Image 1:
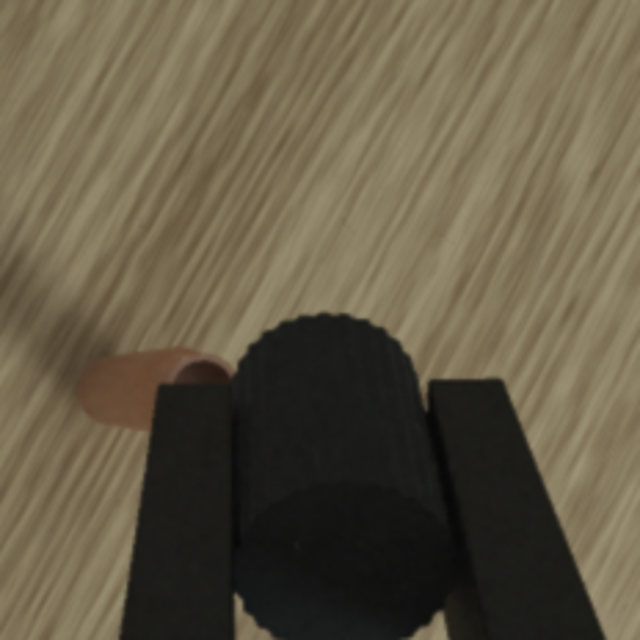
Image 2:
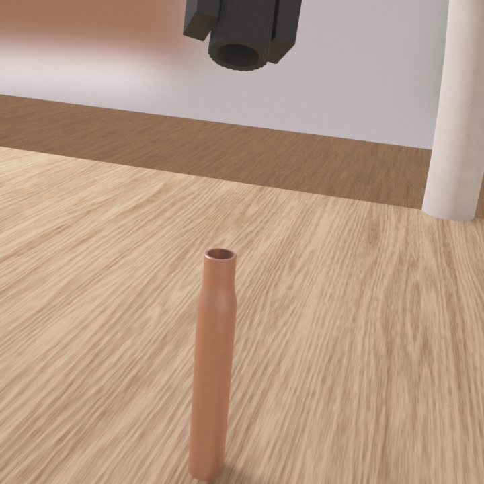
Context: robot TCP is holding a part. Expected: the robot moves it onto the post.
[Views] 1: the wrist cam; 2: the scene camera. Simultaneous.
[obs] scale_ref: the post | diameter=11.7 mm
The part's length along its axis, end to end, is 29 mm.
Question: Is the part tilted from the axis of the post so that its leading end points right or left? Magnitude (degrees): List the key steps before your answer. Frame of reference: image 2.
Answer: Leading end at (238, 55)
10 mm back along its center line: (241, 27)
If it were straight, that would be at (240, 22)
The difference has a component of 1.8 px right
At about 3.14 px/mm, that's 1.8 / 3.14 = 0.6 mm
Its back end leans asin(0.6 / 10) = 3° that way, so its leading end points left
So: left, 3°
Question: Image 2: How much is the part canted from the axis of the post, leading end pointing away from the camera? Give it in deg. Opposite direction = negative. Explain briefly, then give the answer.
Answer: If it were straight, the part would be seen about 86° from end-on
It's seen about 120° from end-on
Its back end leans 120 - 86 = 34° away from the camera, so its leading end points toward the camera
So: -34
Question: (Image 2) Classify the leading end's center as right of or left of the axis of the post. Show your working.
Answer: Leading end at (238, 55), post at (220, 254)
Gap along the axis ≈ 68.9 mm
Pushed straight on, it lands at (224, 254)
Its miss has a component of 3.6 px right
Scale that way ≈ 2.77 px/mm
Offset = 3.6 / 2.77 = 1.3 mm
So: right
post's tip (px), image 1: (203, 392)
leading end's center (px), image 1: (323, 393)
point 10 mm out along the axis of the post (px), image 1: (217, 392)
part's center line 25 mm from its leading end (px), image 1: (340, 540)
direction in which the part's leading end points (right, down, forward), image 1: [0.06, -0.51, 0.86]
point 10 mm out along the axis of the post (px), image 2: (222, 228)
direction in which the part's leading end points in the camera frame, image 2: [-0.12, 0.97, -0.22]
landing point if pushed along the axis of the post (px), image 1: (194, 391)
